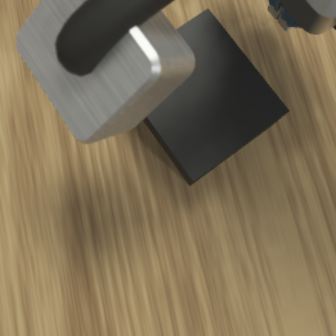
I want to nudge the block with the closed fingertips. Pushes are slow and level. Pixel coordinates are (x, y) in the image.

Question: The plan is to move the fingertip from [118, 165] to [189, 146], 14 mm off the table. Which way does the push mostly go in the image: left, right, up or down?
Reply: right

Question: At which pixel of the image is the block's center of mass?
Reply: [198, 100]

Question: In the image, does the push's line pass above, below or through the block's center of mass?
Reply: Below it

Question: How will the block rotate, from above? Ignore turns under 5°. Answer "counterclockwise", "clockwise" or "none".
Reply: counterclockwise
